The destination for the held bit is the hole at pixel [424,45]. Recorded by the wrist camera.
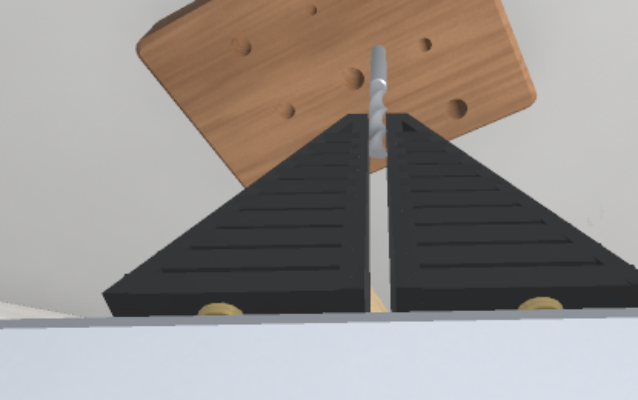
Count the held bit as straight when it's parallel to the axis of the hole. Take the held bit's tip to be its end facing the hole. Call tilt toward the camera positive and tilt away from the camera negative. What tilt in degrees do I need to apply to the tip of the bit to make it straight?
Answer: +5°
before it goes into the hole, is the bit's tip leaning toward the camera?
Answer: no
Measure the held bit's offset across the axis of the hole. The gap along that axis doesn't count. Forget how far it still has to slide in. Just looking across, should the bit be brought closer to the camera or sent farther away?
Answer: farther away
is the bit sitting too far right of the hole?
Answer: no
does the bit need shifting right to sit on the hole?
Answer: yes
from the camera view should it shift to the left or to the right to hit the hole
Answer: to the right
